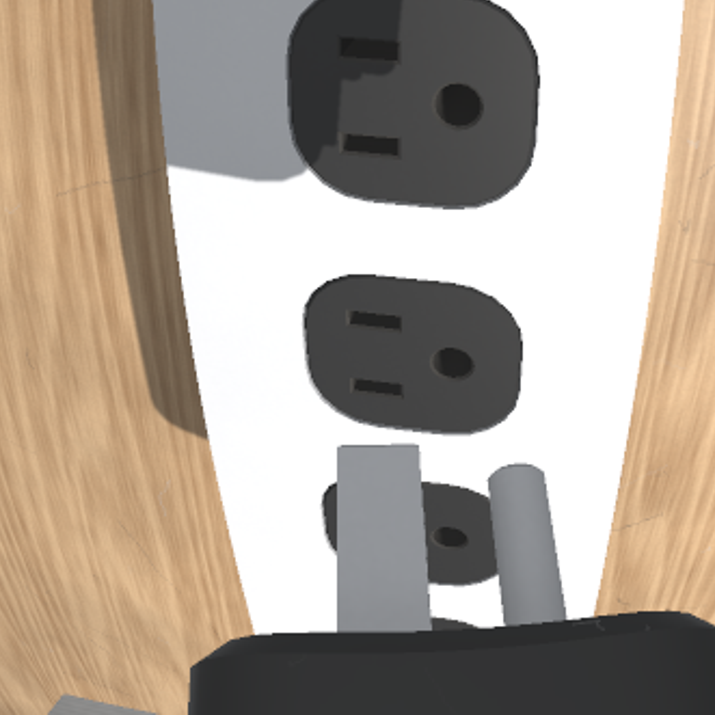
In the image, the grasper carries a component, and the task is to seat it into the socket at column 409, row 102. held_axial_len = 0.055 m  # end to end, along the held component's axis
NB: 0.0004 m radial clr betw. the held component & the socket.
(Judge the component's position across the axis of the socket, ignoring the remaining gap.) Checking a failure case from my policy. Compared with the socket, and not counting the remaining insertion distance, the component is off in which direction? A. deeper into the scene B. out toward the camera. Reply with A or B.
A

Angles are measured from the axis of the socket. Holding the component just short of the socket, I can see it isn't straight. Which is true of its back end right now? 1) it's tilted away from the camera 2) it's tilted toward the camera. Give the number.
1

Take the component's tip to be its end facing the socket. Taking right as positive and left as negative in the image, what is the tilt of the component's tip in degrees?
-15°

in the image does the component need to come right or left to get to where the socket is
left
